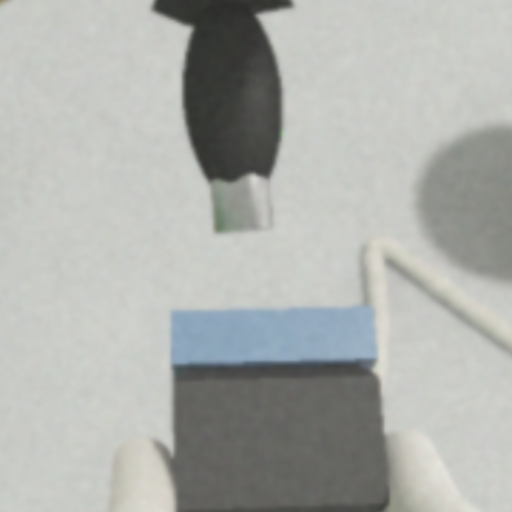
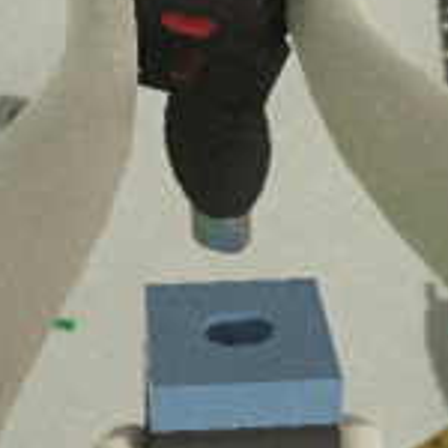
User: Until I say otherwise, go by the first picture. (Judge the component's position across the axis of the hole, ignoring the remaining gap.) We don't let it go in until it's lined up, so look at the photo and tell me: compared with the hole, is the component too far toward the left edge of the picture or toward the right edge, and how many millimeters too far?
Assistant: Toward the left edge, 2 mm
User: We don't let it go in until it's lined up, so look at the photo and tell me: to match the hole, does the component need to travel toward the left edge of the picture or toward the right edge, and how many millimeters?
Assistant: Toward the right edge, 2 mm
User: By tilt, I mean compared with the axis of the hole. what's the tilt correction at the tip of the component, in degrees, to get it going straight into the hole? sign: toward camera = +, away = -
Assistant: +17°
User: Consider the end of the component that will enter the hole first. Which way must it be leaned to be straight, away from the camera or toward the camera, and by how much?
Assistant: Toward the camera, 17°
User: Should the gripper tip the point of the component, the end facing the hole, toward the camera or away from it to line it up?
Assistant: Toward the camera
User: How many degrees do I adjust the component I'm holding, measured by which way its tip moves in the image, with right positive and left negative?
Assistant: -2°
